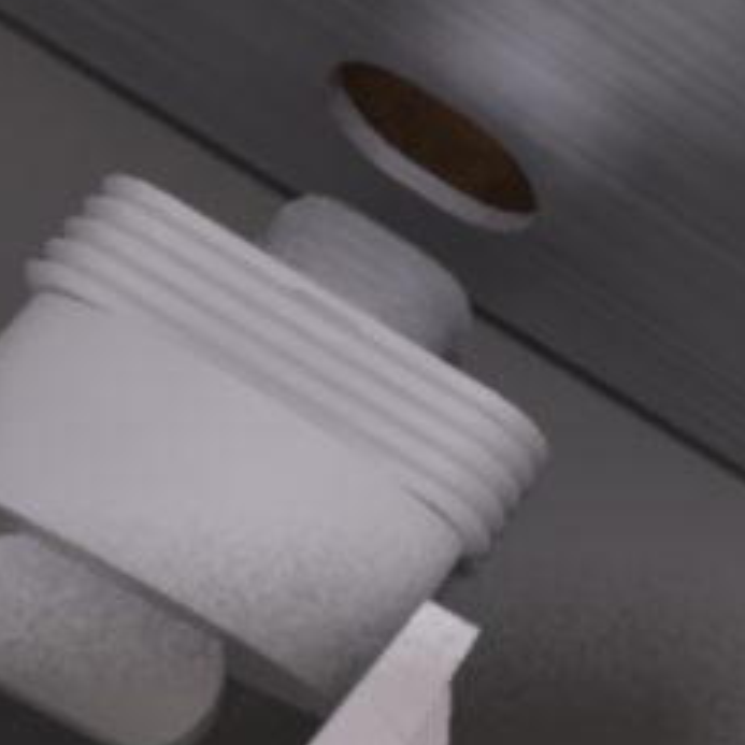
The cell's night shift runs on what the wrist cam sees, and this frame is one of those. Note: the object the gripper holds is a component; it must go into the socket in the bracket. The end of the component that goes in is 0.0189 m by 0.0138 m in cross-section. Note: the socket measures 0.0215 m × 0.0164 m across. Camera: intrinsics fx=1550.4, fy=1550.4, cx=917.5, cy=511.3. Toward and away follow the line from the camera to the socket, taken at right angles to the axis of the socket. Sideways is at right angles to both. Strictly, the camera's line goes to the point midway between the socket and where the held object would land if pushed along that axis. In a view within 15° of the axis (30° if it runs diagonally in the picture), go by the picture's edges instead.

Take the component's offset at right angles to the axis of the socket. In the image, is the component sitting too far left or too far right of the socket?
Right

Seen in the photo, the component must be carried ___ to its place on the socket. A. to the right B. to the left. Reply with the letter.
B

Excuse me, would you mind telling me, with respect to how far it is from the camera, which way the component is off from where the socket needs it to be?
Too far from the camera
